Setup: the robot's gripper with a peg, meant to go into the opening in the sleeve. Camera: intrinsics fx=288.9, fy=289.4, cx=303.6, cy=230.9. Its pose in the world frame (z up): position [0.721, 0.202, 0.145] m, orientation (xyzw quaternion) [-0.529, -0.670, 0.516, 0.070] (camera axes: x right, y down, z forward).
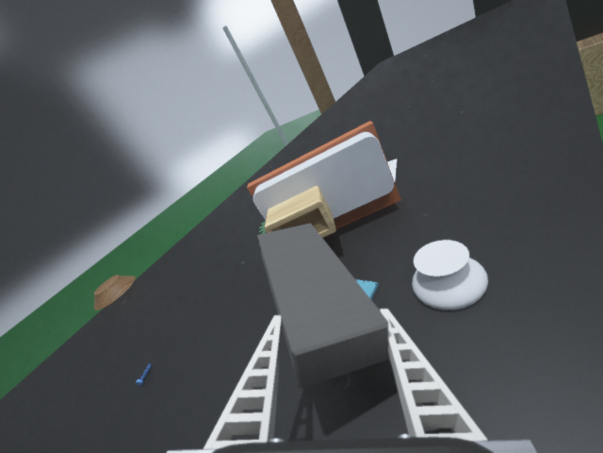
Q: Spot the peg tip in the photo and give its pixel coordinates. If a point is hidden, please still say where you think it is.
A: (286, 240)
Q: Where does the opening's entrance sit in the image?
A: (300, 229)
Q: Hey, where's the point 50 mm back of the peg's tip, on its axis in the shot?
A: (302, 273)
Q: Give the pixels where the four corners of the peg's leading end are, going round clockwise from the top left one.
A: (259, 235), (308, 224), (311, 245), (263, 257)
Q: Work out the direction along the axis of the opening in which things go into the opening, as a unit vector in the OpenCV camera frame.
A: [-0.03, -0.50, 0.87]
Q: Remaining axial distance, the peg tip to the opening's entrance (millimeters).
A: 9.3 mm
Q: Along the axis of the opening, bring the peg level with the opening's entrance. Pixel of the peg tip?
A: (286, 234)
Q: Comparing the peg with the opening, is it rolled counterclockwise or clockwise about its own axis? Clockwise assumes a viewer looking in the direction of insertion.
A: Clockwise
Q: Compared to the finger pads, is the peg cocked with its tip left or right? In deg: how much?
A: Left, 17°
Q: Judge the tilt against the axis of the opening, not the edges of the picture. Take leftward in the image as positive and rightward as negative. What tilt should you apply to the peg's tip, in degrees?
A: -13°
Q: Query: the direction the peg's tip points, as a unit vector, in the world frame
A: [-0.70, -0.72, 0.00]
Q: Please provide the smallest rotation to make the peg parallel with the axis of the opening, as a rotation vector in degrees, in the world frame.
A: [0, 0, -15]
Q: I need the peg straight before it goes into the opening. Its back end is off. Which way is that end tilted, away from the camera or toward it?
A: Toward the camera.
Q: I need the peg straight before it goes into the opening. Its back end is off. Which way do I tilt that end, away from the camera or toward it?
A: Away from the camera.
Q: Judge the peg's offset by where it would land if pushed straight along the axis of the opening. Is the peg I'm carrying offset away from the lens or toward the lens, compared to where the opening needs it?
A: It's offset away from the lens.
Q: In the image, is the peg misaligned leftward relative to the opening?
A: Yes
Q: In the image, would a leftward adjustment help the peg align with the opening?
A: No
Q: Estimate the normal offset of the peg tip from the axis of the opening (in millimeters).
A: 12.1 mm
